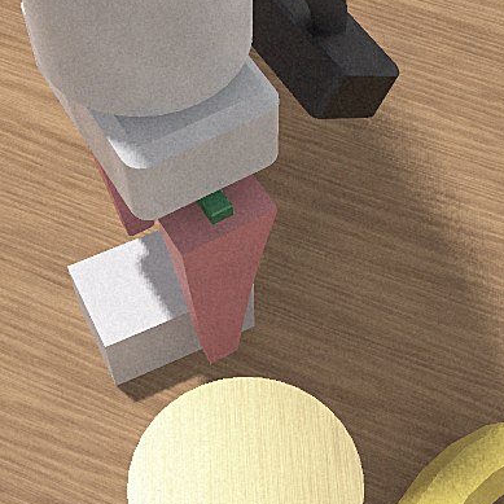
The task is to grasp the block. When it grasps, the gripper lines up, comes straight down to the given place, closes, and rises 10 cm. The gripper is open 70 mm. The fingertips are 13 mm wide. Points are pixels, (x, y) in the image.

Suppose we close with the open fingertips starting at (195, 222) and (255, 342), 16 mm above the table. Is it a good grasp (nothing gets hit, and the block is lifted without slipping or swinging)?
Yes
